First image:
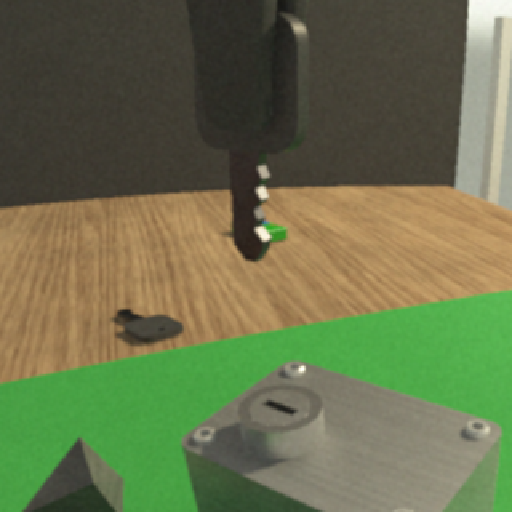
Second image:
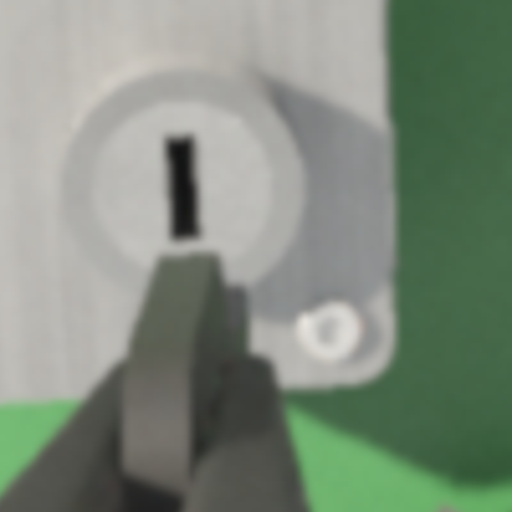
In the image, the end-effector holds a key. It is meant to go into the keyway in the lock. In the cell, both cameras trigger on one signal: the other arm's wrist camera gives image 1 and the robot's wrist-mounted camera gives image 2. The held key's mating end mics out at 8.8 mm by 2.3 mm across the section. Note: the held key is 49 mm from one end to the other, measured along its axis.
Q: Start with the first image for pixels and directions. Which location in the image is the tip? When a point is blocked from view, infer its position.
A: [253, 260]
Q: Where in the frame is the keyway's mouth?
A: [280, 407]
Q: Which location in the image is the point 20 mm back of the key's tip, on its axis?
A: [249, 163]
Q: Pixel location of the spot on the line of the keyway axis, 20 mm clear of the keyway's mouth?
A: [271, 332]
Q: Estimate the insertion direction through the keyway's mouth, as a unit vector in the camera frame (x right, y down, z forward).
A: [0.02, 0.86, 0.52]
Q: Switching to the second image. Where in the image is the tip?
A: [233, 322]
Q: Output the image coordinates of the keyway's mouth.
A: [182, 188]
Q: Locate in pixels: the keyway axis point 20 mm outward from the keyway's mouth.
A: [178, 257]
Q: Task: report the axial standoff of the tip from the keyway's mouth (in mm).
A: 39 mm
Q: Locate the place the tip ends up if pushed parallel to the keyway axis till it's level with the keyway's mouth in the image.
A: [231, 175]
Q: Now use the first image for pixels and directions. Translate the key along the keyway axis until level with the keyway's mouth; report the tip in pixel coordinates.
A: [272, 417]
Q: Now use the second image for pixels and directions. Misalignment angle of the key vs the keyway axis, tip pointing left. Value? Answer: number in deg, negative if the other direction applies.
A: -4
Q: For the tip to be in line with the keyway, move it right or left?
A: left
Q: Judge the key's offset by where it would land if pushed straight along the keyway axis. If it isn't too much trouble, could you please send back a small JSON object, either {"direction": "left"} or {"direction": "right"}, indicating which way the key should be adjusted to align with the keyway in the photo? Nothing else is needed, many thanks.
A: {"direction": "left"}
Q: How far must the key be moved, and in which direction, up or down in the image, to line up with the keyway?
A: 1 mm down
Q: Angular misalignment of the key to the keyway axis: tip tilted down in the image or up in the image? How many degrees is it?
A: 0°
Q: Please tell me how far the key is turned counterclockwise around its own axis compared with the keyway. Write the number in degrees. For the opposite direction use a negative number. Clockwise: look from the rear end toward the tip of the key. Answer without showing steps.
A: 0
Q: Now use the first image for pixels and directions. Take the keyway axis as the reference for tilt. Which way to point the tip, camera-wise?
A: Away from the camera.
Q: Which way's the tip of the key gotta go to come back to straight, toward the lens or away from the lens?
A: Away
